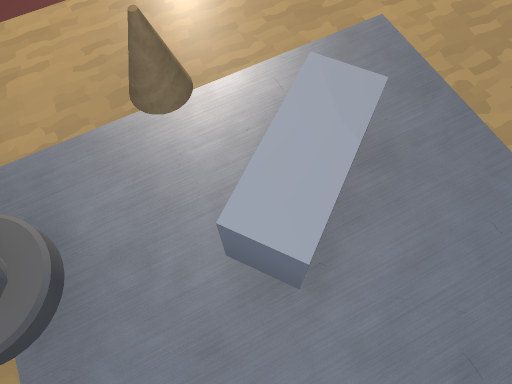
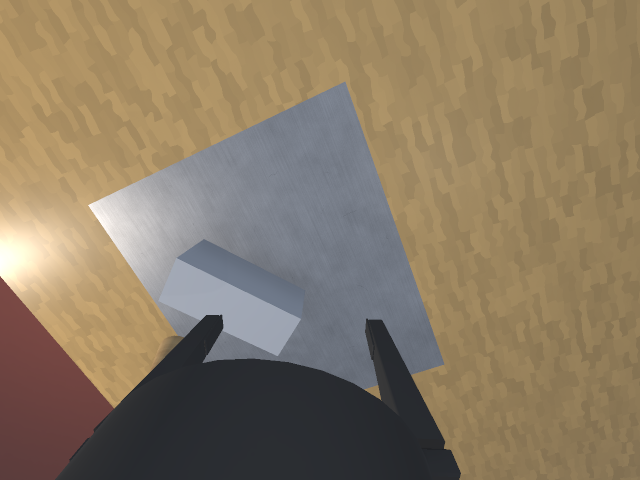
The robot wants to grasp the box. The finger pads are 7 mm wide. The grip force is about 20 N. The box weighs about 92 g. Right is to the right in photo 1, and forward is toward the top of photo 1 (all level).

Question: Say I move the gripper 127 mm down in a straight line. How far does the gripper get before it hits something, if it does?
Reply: All the way
